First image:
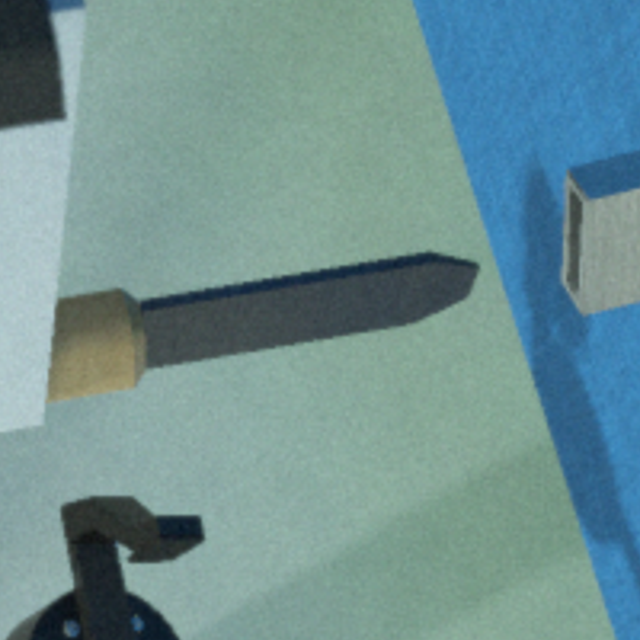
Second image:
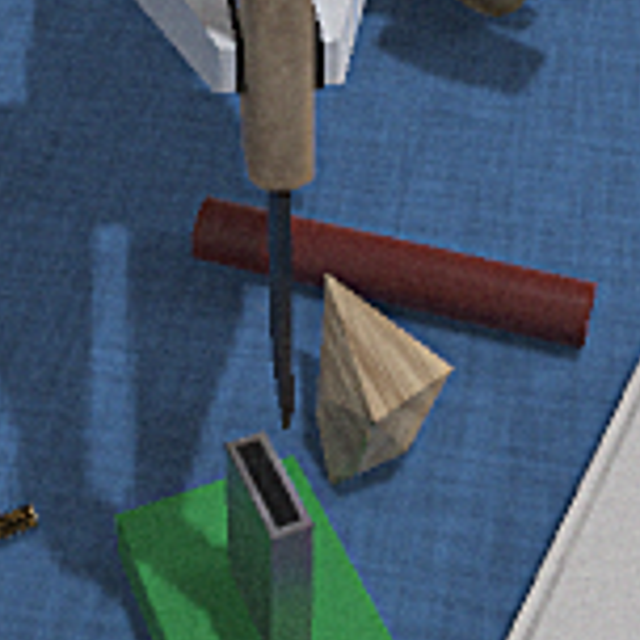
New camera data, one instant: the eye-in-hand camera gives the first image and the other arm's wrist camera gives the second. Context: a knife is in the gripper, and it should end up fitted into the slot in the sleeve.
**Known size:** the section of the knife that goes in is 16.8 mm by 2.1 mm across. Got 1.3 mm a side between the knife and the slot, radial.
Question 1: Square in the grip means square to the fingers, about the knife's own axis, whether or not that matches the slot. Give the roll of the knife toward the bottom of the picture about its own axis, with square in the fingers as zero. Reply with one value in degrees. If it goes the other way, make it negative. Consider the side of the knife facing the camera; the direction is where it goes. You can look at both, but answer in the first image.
0
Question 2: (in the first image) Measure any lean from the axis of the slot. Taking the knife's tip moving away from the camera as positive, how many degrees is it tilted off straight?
8°
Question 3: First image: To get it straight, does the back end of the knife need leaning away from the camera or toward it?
Away from the camera
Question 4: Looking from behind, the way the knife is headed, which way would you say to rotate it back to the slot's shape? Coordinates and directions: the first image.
Counterclockwise.
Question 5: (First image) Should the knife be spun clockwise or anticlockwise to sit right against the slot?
anticlockwise
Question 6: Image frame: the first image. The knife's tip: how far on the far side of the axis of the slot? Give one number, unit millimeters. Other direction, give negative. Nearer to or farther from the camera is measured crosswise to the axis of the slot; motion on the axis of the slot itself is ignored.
-2.8
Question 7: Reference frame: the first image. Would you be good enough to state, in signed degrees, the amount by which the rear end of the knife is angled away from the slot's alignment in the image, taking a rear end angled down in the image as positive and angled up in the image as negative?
-4°
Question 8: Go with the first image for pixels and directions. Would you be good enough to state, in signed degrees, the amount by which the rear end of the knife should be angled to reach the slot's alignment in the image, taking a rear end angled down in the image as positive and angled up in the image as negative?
+4°
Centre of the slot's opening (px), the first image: (573, 244)
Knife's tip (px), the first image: (473, 280)
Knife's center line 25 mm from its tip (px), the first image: (310, 308)
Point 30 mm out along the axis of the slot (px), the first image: (377, 292)
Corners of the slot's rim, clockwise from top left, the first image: (569, 184), (581, 203), (577, 300), (565, 281)
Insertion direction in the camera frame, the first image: [0.97, -0.24, -0.08]
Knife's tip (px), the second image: (282, 414)
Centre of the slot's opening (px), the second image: (268, 482)
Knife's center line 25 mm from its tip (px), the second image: (280, 298)
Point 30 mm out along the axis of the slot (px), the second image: (267, 369)
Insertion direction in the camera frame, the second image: [0.01, 0.76, 0.65]
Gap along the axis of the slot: 16.3 mm
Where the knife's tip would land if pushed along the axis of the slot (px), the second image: (282, 473)
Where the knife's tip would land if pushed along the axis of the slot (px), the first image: (581, 253)
